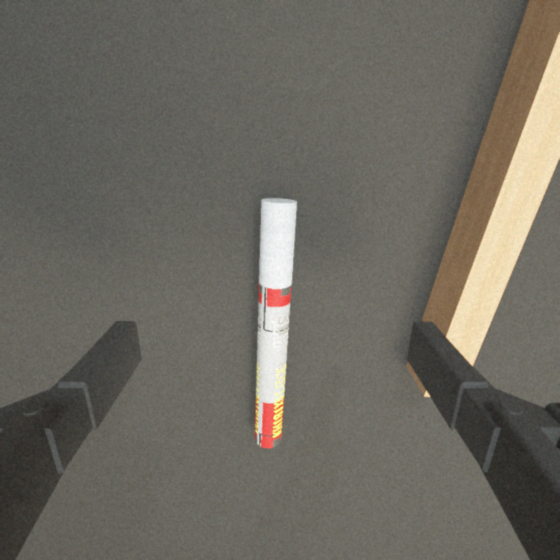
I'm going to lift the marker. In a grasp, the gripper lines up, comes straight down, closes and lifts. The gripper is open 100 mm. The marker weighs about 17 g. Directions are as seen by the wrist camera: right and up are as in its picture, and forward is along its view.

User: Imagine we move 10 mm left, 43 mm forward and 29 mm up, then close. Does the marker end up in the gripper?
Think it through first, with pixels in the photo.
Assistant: Open fingertips: [155, 266] and [357, 267]
Their height above the table: 6 mm
Way in: clear.
The fingers overlap it by 10 mm from their tips.
Width at the pads: 16 mm
Once gripped, the pads press on it head-on.
Weight: about 17 g
Center of mass: [272, 334], 37 mm horizontally from the middle of where it's gripped
The pads can hold that.
Answer: Yes.
